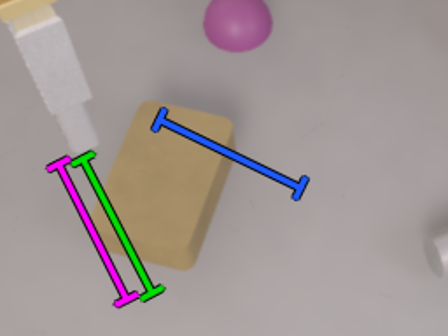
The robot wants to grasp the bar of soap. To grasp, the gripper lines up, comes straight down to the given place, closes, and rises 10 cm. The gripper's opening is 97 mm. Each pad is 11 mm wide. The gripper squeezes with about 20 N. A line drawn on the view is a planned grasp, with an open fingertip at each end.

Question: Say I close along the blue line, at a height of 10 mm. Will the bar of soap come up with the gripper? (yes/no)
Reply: no
